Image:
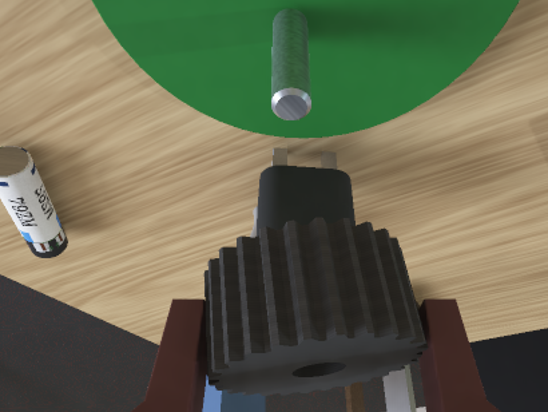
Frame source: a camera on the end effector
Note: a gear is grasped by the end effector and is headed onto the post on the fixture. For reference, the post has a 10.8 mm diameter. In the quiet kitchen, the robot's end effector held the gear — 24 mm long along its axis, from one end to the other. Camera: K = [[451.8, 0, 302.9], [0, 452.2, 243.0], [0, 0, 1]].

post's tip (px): (291, 107)
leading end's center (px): (304, 270)
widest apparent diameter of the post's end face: 32 px
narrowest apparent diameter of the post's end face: 25 px
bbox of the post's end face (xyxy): [275, 94, 307, 120]
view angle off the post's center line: 40°
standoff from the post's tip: 41.0 mm
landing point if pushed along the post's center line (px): (300, 148)
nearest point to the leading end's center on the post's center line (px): (293, 236)

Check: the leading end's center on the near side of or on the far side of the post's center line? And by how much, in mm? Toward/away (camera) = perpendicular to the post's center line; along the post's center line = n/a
14.9 mm to the far side

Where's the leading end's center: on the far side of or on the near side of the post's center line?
far side

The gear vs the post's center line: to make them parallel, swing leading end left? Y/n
no

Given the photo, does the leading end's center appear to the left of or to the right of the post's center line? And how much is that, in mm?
2.2 mm right

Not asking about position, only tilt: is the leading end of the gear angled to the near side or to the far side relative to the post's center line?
near side

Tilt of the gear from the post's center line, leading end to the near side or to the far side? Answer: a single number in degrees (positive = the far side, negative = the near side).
-4
